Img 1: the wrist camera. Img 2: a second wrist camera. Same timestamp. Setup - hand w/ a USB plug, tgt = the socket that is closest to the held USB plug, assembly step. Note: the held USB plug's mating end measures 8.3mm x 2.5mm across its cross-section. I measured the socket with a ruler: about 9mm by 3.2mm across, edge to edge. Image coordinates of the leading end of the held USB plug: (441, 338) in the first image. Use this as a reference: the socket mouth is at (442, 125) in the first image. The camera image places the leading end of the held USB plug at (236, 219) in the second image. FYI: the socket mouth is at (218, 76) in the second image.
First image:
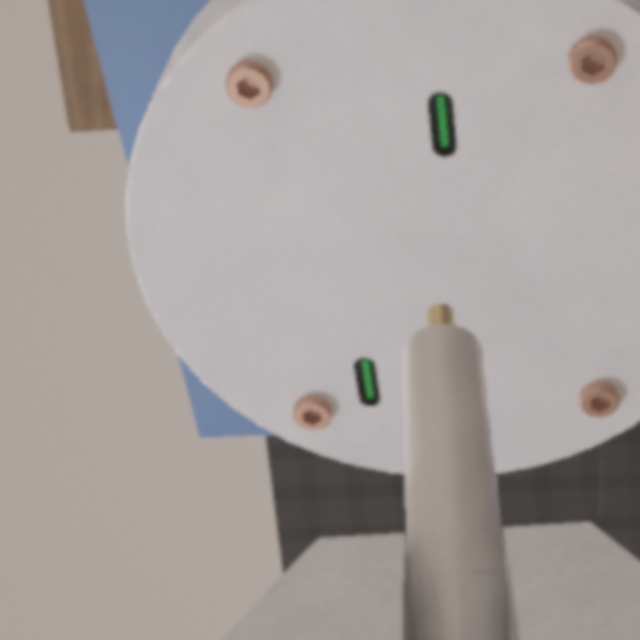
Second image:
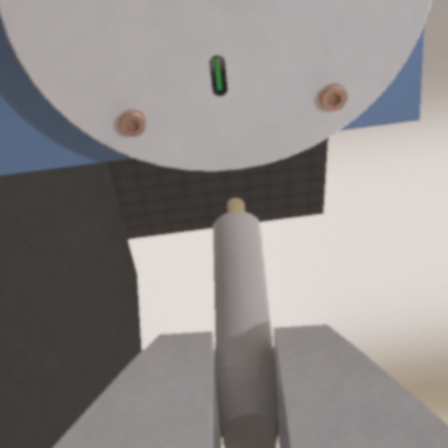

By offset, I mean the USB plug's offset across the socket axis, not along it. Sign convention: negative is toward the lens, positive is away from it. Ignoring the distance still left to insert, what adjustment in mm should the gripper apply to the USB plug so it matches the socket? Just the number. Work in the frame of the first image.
2
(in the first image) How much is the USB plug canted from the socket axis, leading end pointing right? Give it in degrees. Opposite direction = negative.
-4
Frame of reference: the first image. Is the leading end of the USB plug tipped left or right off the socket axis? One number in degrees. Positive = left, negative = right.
4
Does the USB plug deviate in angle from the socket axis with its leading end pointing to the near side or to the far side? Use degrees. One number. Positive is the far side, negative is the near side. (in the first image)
1
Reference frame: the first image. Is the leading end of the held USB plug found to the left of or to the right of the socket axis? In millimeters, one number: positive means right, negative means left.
1
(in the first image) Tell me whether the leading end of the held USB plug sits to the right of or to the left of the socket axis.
Right
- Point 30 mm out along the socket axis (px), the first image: (434, 269)
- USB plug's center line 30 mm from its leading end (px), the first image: (457, 583)
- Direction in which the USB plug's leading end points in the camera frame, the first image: [-0.02, -0.58, 0.81]
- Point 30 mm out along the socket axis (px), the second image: (234, 157)
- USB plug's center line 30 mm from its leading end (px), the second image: (245, 372)
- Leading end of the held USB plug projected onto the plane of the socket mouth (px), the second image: (213, 86)
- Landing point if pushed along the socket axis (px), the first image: (451, 109)
